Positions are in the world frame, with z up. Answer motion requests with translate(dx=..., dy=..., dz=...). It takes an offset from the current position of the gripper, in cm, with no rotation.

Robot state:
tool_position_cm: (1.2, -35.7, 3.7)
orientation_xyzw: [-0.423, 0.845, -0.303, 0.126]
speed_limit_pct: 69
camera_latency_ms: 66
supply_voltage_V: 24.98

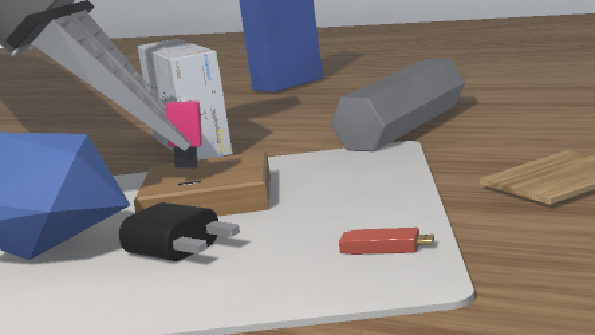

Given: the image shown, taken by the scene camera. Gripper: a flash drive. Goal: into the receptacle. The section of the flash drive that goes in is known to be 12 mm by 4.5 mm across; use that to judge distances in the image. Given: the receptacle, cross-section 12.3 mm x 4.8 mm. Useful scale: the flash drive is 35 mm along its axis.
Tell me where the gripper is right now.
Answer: (1.2, -35.7, 3.7)

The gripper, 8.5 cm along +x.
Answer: translate(dx=8.5, dy=0.0, dz=0.0)
